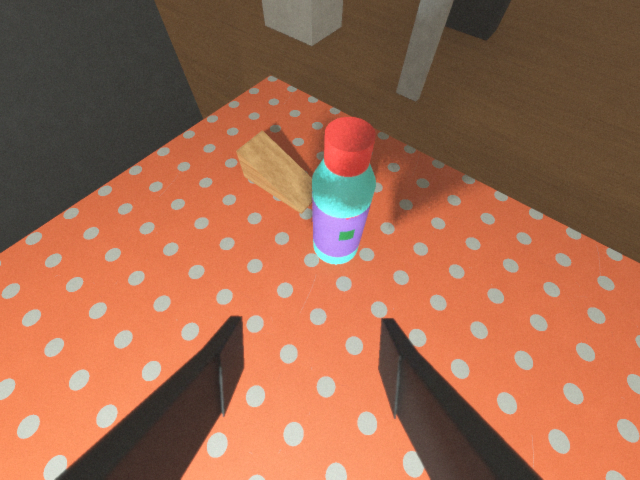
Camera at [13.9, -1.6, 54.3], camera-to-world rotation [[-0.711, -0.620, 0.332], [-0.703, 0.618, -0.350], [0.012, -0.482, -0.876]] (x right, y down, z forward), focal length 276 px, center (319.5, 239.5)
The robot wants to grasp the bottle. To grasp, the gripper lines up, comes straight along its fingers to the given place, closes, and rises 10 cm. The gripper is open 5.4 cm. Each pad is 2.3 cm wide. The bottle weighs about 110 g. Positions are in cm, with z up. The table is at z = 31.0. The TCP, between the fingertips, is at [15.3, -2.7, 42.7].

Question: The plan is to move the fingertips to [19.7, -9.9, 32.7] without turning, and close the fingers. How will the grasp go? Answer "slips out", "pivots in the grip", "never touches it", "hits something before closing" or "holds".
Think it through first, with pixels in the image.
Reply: Open fingertips: [305, 258] and [368, 259]
Their height above the table: 1.7 cm
Way in: clear.
The fingers overlap it by 0.8 cm from their tips.
They meet a corner or a slope.
That's too steep for friction to hold.
Answer: slips out
